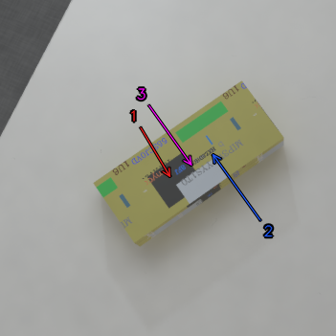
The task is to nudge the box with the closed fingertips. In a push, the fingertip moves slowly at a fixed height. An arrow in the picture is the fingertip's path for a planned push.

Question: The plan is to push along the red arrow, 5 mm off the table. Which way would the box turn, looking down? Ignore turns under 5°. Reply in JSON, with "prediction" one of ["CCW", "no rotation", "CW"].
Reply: {"prediction": "CCW"}
